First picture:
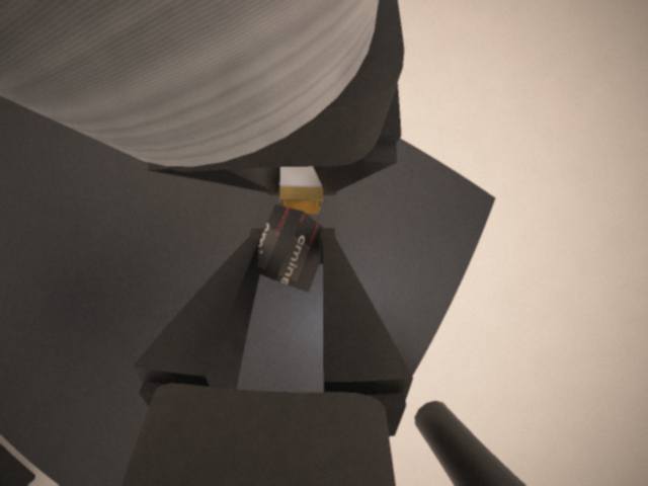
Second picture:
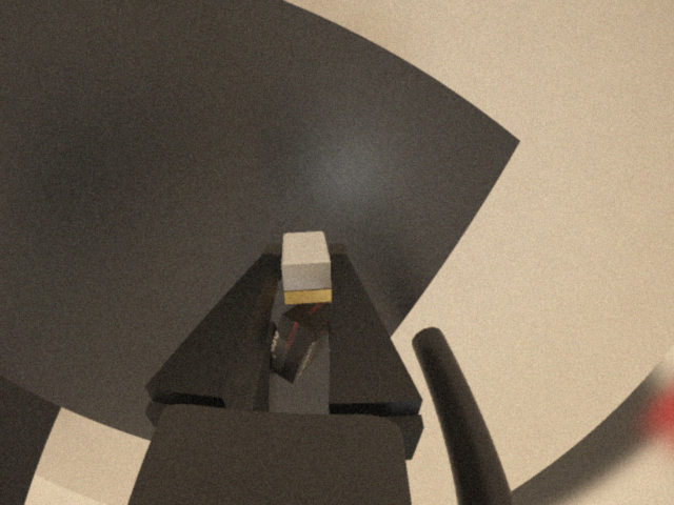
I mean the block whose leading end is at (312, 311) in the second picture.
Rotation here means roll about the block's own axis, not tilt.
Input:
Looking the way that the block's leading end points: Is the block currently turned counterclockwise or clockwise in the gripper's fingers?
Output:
counterclockwise
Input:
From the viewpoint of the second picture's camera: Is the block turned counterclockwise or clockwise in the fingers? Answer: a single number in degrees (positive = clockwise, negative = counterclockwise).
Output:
26
